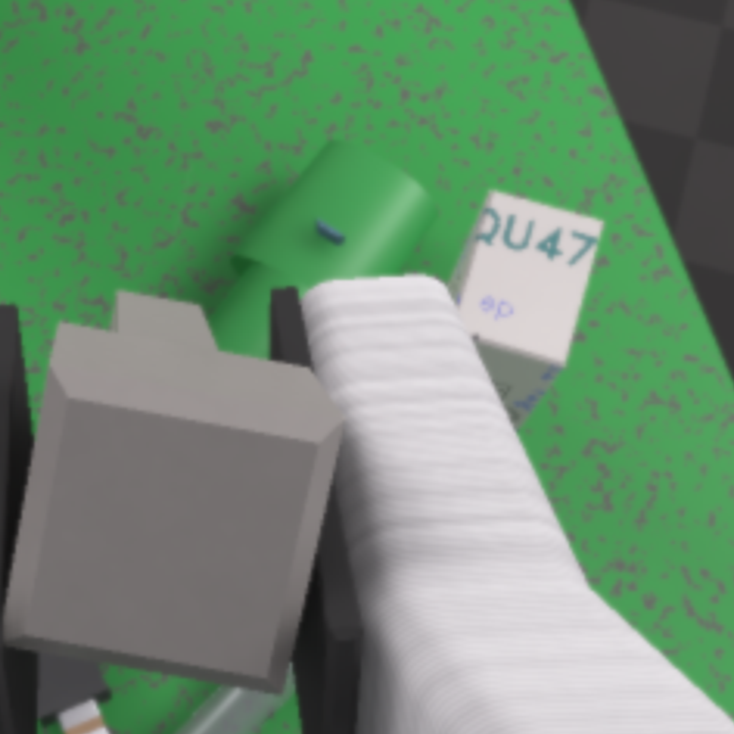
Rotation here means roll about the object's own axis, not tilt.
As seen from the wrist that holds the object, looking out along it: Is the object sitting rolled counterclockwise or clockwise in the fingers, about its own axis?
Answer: clockwise
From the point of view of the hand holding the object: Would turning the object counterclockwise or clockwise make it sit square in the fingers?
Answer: counterclockwise
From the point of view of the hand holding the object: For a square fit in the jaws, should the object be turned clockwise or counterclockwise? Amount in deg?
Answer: 14 deg counterclockwise
